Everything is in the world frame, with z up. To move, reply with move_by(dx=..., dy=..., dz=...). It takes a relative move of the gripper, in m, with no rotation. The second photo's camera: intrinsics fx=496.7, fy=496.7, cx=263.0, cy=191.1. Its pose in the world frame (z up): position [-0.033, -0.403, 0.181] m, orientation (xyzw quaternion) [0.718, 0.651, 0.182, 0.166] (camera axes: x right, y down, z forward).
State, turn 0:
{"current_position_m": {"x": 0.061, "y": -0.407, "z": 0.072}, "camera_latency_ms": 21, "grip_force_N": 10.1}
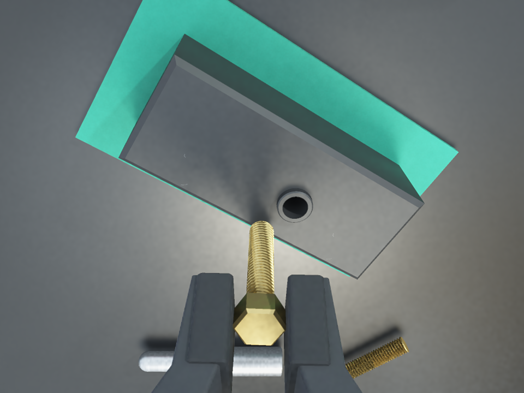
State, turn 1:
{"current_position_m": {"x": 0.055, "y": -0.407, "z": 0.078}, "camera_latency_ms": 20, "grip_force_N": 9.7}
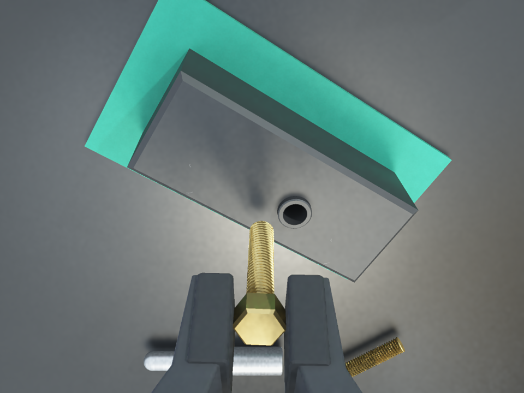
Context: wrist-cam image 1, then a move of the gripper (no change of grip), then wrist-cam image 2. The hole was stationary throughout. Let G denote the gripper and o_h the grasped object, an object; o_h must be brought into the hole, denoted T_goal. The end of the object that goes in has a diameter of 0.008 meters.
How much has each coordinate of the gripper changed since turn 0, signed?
{"x": -0.006, "y": 0.000, "z": 0.006}

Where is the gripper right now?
{"x": 0.055, "y": -0.407, "z": 0.078}

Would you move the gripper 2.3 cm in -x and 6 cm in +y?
move_by(dx=-0.023, dy=0.060, dz=0.000)
